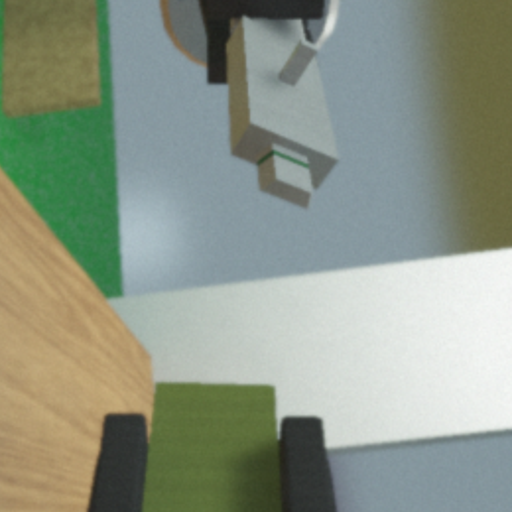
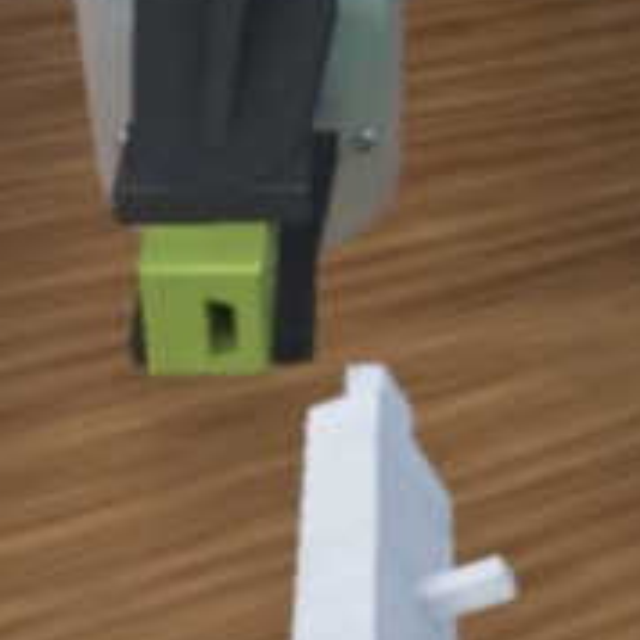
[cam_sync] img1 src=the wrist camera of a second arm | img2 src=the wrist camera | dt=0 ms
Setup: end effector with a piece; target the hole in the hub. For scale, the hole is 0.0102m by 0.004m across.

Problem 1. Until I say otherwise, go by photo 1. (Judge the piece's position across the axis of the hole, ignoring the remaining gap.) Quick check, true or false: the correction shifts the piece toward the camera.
False
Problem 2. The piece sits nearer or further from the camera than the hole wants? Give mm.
Nearer, 19.8 mm.
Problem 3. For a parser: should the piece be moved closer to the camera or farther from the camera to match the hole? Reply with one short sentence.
It should be moved farther from the camera.
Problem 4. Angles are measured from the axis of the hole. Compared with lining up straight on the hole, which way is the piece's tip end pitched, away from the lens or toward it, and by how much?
Toward the lens, 2.0°
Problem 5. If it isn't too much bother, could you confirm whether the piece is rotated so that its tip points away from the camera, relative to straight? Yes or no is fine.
No
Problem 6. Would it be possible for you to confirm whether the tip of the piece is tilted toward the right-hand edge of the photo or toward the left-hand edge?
It is tilted toward the right-hand edge.
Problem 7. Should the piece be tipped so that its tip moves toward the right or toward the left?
Its tip should move toward the left.
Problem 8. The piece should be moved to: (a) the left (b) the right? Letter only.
a
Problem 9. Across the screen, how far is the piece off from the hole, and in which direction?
13.6 mm to the right
